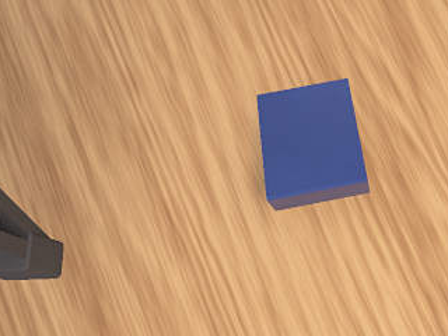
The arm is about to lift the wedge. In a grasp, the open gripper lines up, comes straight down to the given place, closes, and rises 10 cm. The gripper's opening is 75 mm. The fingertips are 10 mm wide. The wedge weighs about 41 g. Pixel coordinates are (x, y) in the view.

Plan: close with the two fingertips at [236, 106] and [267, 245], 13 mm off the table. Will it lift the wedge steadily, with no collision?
No
